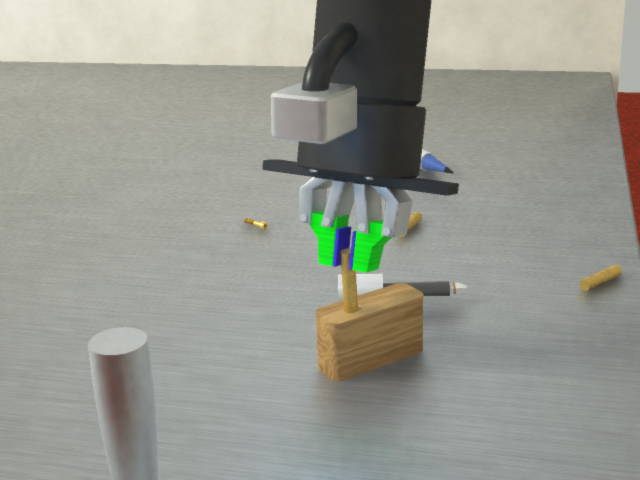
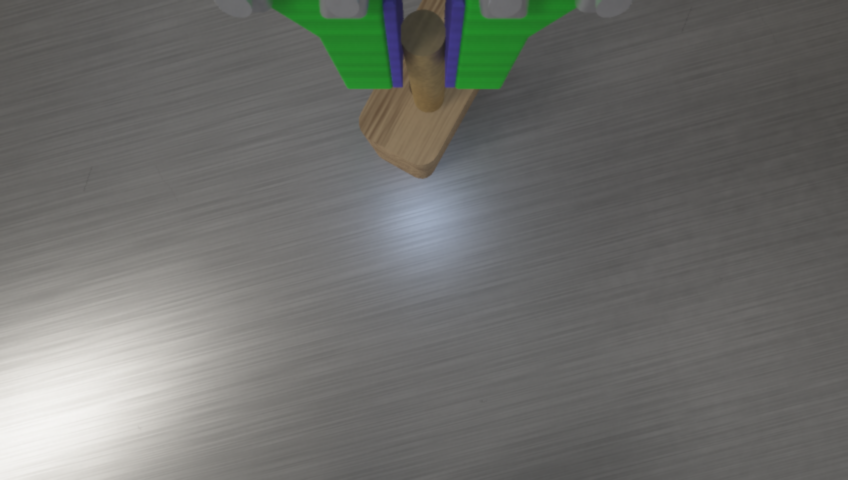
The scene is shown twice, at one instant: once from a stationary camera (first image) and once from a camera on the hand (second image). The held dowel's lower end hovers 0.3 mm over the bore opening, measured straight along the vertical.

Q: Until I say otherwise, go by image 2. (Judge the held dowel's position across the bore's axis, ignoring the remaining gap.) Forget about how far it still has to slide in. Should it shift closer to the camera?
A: No
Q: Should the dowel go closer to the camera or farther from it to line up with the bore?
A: Farther
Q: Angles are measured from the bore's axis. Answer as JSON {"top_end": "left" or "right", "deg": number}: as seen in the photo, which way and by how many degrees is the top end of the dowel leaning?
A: {"top_end": "left", "deg": 2}
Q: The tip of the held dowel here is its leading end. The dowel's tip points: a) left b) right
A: b
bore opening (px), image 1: [353, 308]
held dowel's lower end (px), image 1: [351, 310]
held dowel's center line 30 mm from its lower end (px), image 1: [348, 262]
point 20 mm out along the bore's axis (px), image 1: [352, 277]
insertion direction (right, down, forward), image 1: [0.03, 0.92, 0.38]
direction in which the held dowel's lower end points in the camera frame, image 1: [0.06, 0.94, 0.35]
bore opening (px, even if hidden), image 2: [427, 83]
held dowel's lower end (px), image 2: [428, 97]
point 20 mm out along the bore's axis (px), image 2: [428, 54]
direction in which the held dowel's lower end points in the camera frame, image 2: [0.04, -0.03, 1.00]
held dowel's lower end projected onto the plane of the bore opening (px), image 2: [428, 97]
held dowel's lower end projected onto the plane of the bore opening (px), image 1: [351, 310]
